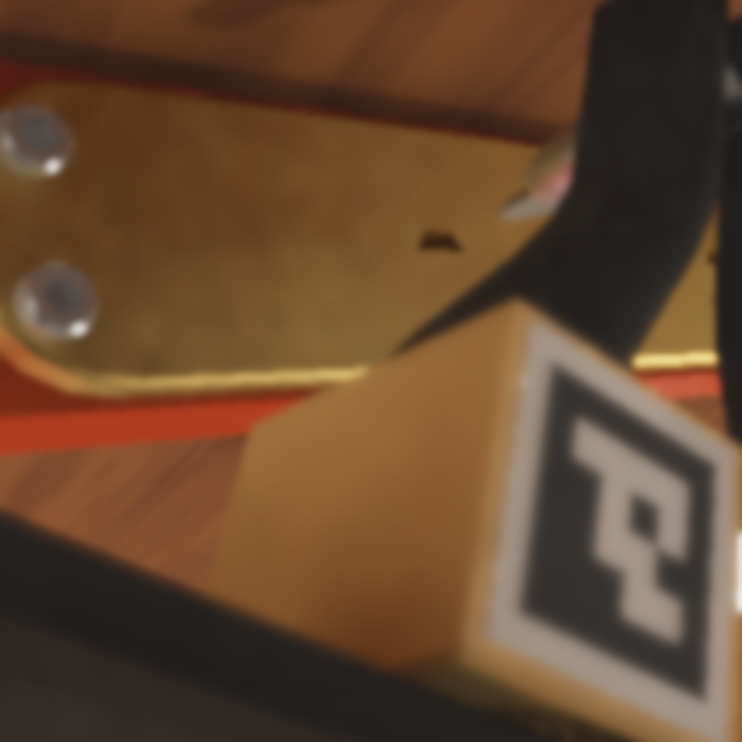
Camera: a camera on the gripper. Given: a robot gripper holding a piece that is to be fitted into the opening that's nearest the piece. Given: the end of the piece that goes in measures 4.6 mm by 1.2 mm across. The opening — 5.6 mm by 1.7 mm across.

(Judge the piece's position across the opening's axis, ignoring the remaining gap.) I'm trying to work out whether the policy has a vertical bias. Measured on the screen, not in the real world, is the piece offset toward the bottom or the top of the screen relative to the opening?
Bottom
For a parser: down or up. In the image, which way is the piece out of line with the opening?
down
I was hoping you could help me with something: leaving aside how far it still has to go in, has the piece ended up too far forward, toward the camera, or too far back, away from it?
forward
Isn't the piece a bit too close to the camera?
Yes
